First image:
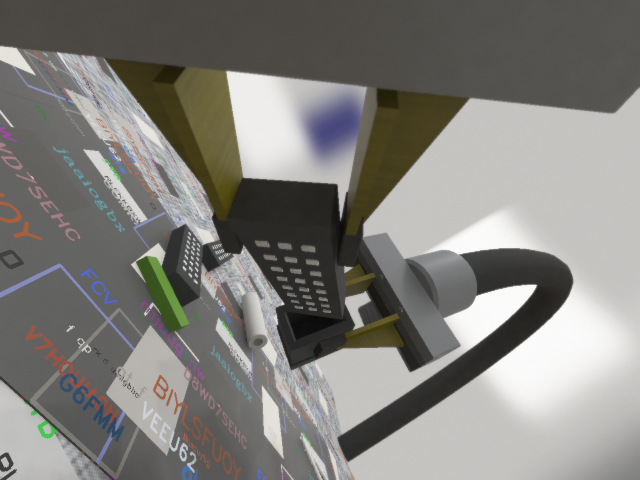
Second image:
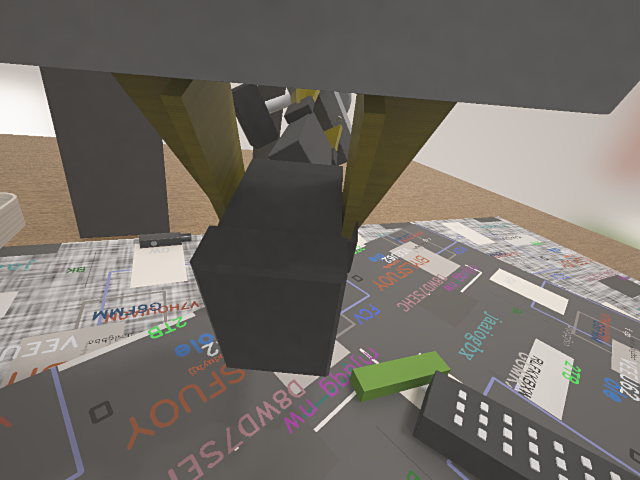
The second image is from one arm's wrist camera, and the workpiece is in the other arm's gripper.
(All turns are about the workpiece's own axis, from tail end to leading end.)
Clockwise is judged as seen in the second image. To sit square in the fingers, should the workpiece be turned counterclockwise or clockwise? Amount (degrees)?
Clockwise, 4 degrees
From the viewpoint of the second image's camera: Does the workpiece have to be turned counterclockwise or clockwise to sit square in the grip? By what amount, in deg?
Clockwise, 4 degrees
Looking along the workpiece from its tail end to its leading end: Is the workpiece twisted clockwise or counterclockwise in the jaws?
Clockwise
